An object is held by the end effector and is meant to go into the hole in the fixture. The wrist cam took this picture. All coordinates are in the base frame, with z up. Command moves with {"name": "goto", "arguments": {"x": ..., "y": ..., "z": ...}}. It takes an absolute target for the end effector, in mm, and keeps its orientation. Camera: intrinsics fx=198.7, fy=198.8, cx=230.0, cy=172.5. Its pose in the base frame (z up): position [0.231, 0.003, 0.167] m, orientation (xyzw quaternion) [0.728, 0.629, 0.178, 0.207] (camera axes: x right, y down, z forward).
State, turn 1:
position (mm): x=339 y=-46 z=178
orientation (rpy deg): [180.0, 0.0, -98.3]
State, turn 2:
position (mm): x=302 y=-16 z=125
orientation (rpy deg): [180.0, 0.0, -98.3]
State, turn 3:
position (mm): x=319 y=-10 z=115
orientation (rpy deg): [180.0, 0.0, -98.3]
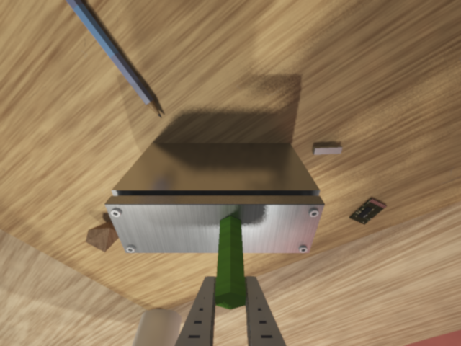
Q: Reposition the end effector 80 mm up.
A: {"name": "goto", "arguments": {"x": 319, "y": -10, "z": 195}}

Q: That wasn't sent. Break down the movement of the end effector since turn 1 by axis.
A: x=-20 y=36 z=-63

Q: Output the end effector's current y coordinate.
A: -10
